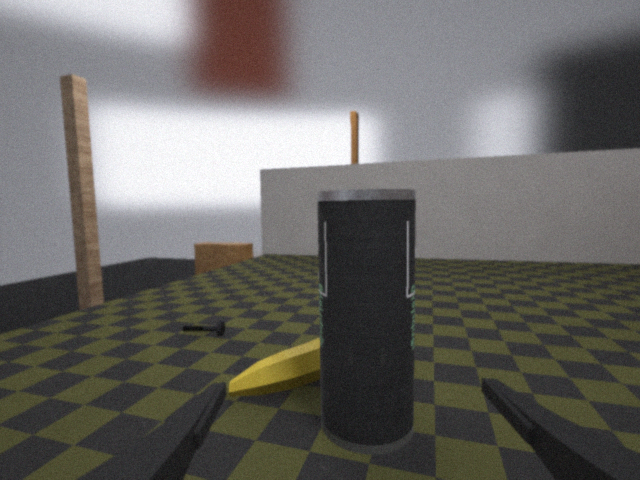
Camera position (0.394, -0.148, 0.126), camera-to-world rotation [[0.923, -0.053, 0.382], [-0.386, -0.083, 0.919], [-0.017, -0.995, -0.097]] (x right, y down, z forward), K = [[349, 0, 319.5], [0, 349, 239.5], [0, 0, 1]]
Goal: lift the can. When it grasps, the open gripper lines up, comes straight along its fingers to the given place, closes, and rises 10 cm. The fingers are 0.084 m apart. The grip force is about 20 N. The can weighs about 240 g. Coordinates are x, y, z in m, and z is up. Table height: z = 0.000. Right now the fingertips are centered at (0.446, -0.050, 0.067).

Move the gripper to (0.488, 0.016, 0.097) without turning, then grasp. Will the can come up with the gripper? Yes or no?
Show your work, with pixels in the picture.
Open fingertips: (286, 261) and (441, 259)
Their height above the table: 0.097 m
Way in: clear.
The fingers overlap it by 0.021 m from their tips.
Width at the pads: 0.050 m
Once gripped, the pads press on it about 15° from head-on.
Weight: about 240 g
Center of mass: (366, 310)
The pads can hold that.
Answer: Yes
